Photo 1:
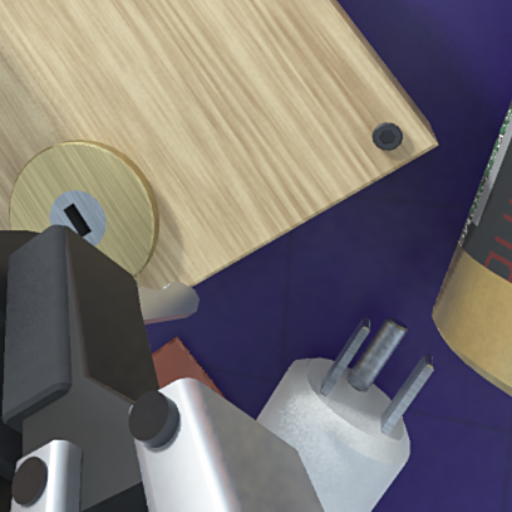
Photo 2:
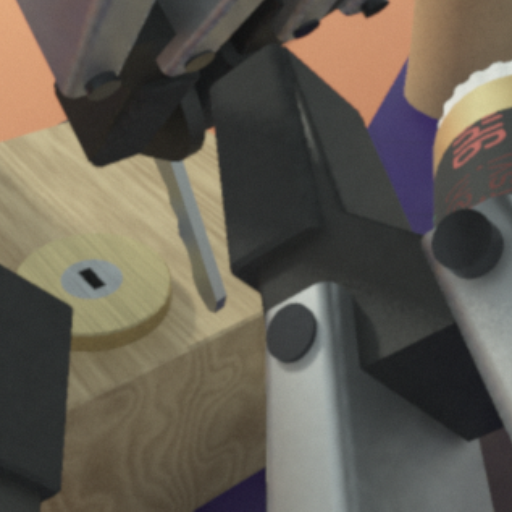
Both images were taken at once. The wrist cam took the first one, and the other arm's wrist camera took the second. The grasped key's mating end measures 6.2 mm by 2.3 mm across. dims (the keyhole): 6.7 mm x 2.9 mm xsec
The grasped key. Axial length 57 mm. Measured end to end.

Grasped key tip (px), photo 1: (192, 297)
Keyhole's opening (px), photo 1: (77, 220)
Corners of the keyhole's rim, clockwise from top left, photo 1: (62, 209), (73, 202), (92, 231), (81, 238)
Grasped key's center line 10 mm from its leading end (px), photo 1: (161, 301)
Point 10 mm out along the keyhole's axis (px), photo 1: (56, 231)
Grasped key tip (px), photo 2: (216, 308)
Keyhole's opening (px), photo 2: (91, 278)
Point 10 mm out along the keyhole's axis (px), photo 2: (90, 235)
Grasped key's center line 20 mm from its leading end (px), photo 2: (183, 208)
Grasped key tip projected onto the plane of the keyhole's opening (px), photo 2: (216, 322)
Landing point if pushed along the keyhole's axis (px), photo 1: (196, 292)
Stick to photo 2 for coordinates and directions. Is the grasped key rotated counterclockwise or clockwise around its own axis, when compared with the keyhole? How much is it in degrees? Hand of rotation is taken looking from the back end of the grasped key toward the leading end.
1° counterclockwise
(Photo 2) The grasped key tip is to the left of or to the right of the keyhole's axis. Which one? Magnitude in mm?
23.5 mm right
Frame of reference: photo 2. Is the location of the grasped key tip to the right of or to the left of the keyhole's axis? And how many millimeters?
23.5 mm right
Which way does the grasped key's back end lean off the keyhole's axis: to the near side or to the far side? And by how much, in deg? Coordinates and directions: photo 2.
12° to the far side
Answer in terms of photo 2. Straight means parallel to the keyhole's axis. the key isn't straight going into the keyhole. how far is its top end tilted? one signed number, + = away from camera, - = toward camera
+12°
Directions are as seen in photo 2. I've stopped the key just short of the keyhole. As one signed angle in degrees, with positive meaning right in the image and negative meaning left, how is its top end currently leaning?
-17°
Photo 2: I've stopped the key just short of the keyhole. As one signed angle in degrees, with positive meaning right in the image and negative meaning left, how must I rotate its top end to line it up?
17°
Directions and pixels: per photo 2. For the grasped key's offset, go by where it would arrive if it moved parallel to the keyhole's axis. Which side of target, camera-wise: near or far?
Near.
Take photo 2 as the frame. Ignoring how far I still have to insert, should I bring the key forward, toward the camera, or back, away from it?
I should bring it back.
